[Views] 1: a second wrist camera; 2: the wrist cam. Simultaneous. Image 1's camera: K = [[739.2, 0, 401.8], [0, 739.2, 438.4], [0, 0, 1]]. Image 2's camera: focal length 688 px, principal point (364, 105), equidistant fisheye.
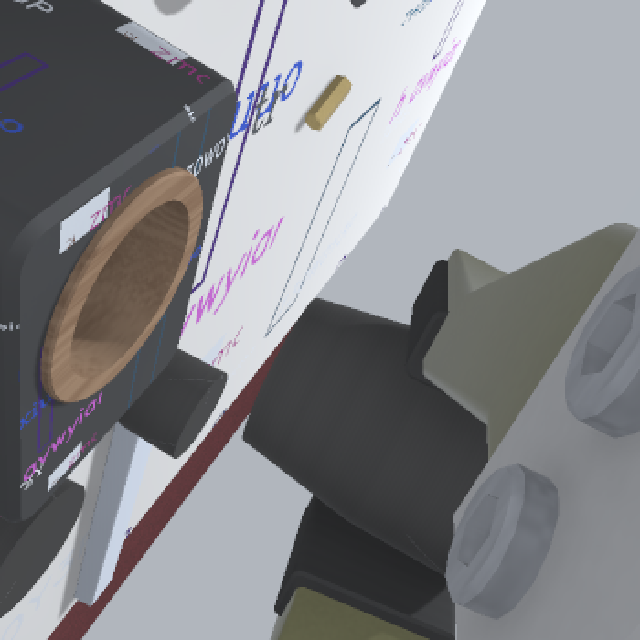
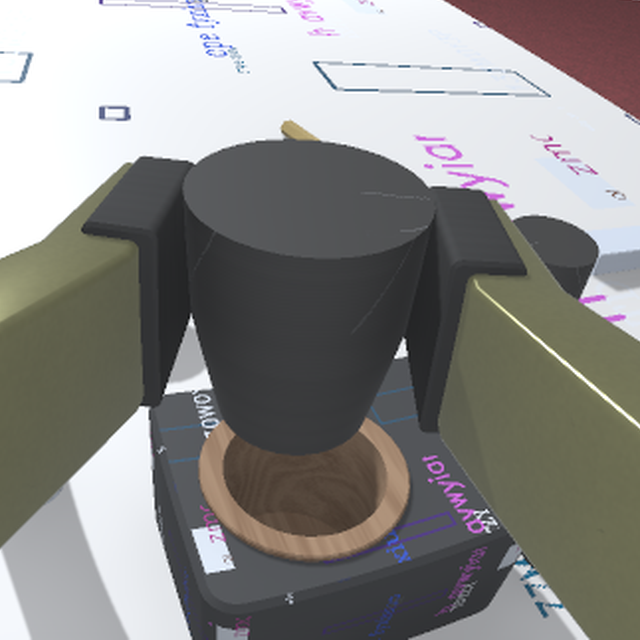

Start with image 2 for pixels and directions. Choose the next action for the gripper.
Tilt the gripped plug's tail end 3° right, pivoting on its leading end. Move the gripped plug 4.3 mm right and 7.7 mm away from the camera. Then push it straight in.
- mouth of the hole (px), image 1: (133, 292)
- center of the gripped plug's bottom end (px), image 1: (280, 369)
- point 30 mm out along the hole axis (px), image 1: (294, 385)
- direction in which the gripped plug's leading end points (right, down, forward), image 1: [-0.89, -0.46, -0.08]
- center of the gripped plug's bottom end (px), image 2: (292, 400)
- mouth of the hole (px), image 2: (305, 469)
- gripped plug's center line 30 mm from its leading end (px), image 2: (304, 250)
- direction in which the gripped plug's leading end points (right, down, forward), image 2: [-0.11, 0.94, 0.34]
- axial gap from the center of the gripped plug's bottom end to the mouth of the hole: 27.8 mm
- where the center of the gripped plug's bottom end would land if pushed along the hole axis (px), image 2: (278, 495)
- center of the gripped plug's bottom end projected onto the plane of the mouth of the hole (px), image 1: (120, 276)
